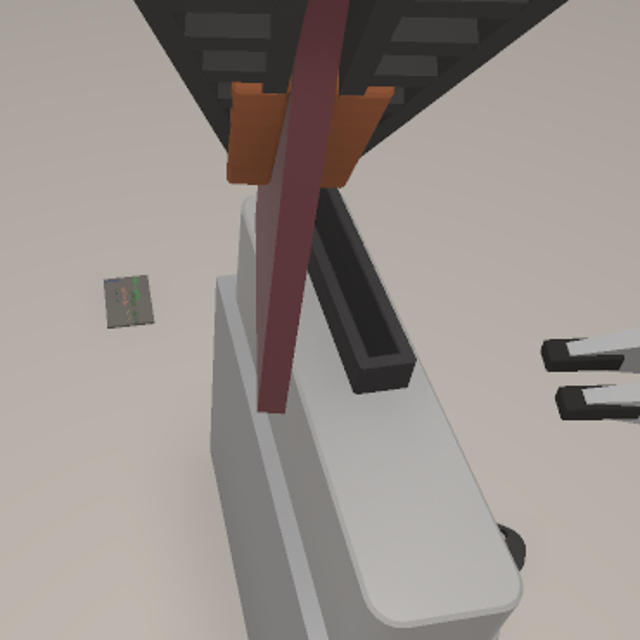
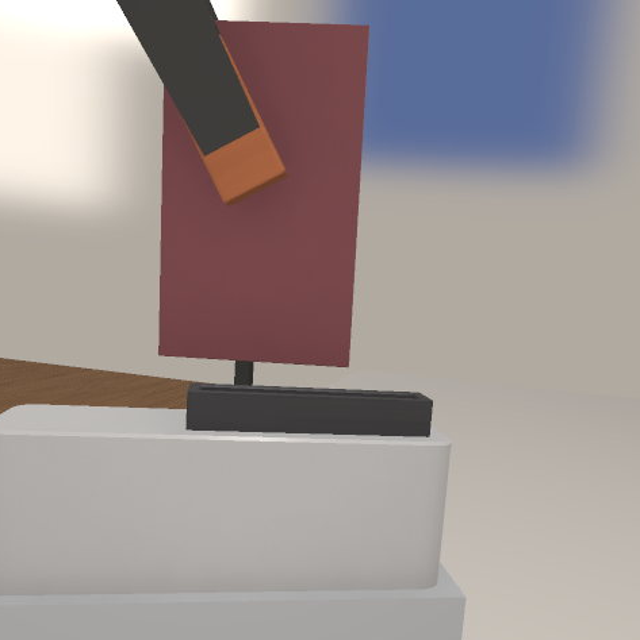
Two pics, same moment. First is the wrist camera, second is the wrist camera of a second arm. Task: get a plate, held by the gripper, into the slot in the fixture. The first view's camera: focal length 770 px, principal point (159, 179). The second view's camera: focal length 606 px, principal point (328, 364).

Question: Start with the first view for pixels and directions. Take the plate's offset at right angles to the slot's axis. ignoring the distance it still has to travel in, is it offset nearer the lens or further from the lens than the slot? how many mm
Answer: nearer the lens, 23.1 mm
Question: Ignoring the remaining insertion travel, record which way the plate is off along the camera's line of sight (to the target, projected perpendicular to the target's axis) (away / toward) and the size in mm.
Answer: Toward, 23.1 mm
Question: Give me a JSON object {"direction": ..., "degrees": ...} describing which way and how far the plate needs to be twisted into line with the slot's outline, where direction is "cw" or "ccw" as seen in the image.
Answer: {"direction": "ccw", "degrees": 13}
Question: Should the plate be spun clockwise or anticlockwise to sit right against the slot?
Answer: anticlockwise
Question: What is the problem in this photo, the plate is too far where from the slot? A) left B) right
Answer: A
